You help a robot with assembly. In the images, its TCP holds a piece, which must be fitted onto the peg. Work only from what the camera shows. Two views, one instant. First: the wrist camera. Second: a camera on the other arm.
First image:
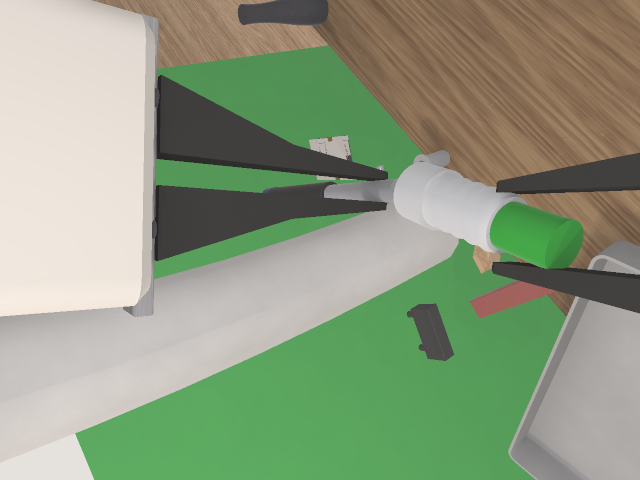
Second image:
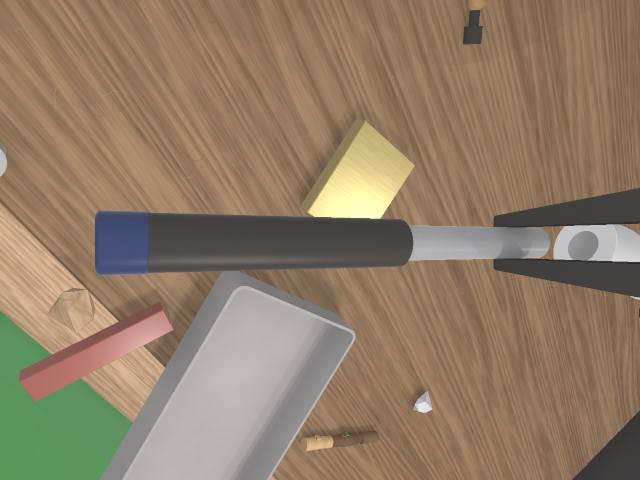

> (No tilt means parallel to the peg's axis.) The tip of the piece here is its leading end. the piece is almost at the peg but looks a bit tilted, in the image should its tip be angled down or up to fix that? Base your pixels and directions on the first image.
its tip should be angled down.
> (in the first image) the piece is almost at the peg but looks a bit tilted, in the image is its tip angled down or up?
its tip is angled up.
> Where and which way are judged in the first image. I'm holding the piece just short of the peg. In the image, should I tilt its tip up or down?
Down
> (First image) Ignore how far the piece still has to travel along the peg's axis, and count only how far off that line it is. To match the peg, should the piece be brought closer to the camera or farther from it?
Farther
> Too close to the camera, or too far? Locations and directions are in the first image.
Too close.
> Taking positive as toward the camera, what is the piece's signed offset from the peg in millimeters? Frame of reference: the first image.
+4.5 mm
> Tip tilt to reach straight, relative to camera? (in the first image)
2.7° toward the camera.
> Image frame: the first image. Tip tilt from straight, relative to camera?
2.7° away from the camera.
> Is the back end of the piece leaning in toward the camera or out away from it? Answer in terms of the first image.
toward
